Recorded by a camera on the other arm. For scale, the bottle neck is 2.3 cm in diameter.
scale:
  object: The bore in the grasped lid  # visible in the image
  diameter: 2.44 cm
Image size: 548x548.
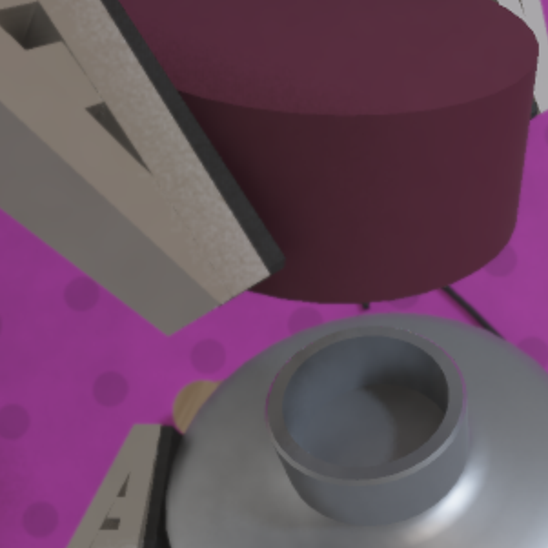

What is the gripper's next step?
Tilt the grasped lid's back end 7° left and 7° closer to the camera, pivoting on its leading end. Shift the grasped lid 2 mm left and 2 mm farther from the camera. Then push it straight on.
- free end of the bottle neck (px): [366, 397]
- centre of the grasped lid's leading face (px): [343, 200]
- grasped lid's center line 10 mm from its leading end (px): [331, 57]
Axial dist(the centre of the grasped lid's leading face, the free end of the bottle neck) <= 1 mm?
no
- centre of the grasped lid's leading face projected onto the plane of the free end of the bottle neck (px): [385, 409]
